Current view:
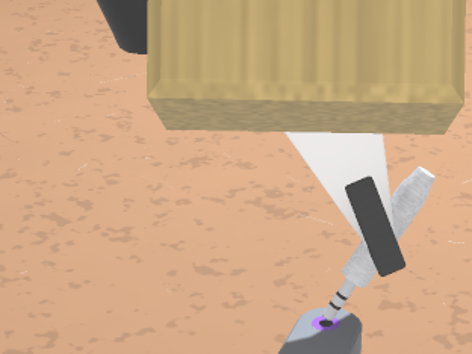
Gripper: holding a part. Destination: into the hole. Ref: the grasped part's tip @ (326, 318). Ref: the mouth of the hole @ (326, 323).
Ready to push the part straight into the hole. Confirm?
No. Swing the part's top 31° left and 9° toward the camera, pivoting on its leading end. Then guide it straight in.
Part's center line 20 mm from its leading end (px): (365, 261)
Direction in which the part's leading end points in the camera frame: [-0.54, 0.77, 0.34]
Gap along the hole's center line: 1.7 mm
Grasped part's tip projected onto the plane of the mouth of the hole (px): (326, 323)
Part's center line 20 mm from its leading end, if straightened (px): (328, 254)
